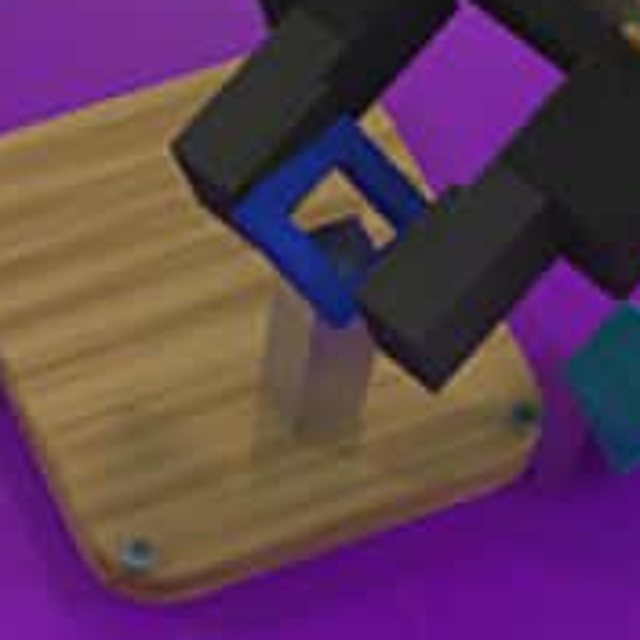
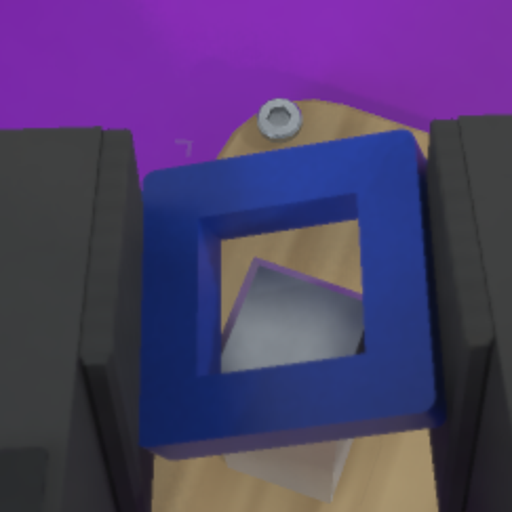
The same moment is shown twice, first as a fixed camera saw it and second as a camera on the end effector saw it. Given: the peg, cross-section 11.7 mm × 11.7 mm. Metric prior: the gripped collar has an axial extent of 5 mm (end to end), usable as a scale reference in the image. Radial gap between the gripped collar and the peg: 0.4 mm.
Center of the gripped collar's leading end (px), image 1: (336,229)
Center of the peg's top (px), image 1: (338,254)
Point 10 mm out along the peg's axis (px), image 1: (345,214)
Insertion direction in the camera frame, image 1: [-0.05, 0.47, 0.88]
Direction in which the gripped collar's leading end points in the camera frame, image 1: [-0.22, 0.23, 0.95]
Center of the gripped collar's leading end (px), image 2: (298,303)
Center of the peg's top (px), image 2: (294,339)
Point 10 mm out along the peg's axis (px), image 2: (292,303)
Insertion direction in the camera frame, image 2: [-0.08, 0.40, 0.91]
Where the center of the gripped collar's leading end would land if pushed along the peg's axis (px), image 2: (299,328)
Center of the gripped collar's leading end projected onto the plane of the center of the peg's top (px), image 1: (331,256)
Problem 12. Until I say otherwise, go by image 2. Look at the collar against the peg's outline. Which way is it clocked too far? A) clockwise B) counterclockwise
B
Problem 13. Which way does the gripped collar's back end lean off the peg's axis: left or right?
Left
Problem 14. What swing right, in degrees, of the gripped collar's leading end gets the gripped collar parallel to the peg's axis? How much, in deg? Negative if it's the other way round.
-17
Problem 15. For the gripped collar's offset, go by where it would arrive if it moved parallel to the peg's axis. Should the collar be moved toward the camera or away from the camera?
toward the camera
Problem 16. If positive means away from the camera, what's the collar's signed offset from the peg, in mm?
+0.9 mm
